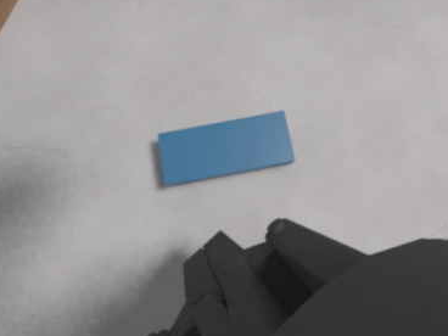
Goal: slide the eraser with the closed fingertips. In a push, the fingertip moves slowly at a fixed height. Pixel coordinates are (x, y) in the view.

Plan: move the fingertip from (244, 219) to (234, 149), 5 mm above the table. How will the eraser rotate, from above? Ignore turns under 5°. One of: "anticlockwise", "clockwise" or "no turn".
anticlockwise
